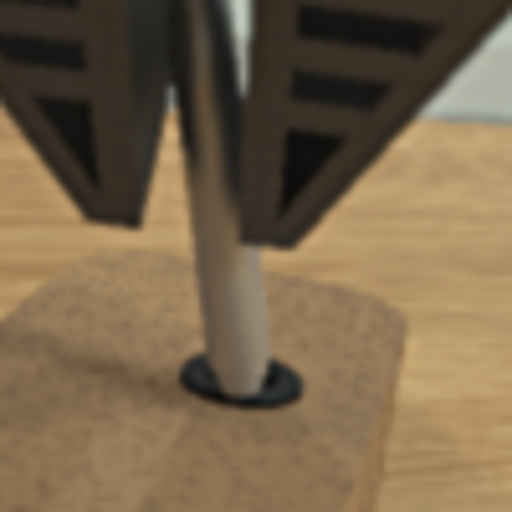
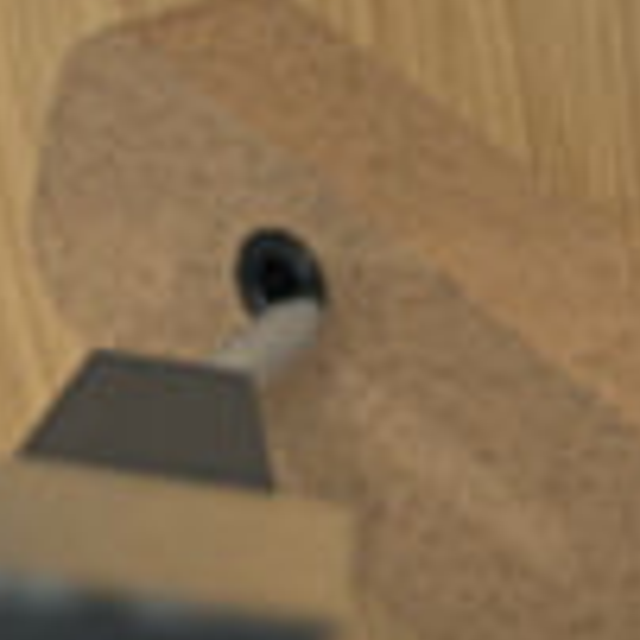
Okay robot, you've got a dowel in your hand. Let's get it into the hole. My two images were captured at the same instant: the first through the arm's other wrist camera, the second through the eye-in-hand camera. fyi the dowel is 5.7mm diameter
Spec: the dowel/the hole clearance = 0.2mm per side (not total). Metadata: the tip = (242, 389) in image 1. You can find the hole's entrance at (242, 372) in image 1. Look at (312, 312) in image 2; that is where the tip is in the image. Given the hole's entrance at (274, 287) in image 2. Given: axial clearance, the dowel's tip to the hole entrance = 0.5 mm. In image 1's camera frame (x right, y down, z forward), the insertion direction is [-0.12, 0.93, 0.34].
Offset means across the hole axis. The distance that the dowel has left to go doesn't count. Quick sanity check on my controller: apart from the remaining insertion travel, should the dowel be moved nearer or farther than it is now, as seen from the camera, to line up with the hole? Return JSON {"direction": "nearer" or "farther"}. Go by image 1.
{"direction": "farther"}
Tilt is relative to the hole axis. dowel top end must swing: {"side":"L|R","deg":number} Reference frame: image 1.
{"side":"R","deg":13}
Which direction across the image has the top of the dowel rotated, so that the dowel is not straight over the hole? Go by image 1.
Left
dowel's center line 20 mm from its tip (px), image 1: (216, 165)
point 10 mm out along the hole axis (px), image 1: (256, 267)
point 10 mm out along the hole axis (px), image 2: (200, 321)
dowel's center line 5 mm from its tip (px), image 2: (276, 340)
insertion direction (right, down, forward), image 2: [0.55, -0.39, 0.74]
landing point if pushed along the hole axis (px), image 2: (316, 310)
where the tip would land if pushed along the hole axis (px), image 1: (242, 395)
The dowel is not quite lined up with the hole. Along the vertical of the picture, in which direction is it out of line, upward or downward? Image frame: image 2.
Downward
